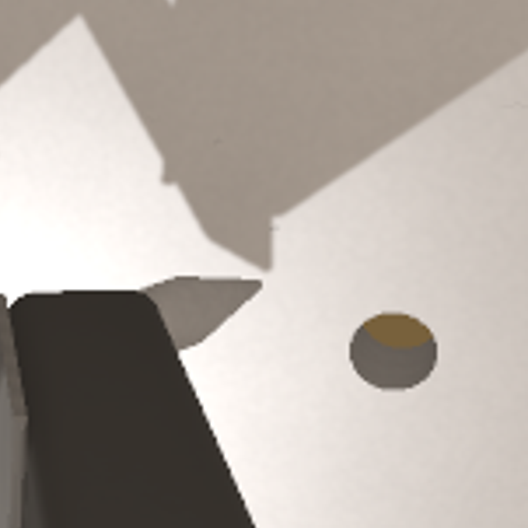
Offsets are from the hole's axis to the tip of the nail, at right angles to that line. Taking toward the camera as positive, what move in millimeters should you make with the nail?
-3.3 mm
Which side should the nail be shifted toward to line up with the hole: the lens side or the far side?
the far side
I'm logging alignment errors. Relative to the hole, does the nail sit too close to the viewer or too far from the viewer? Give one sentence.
It sits too close to the viewer.
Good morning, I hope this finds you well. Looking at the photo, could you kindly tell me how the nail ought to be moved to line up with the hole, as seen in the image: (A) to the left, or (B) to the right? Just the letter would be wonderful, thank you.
B
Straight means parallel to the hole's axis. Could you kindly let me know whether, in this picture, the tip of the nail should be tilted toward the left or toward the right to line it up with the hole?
The tip should be tilted toward the left.
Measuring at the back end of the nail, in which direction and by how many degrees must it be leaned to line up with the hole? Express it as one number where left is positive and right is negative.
-35°
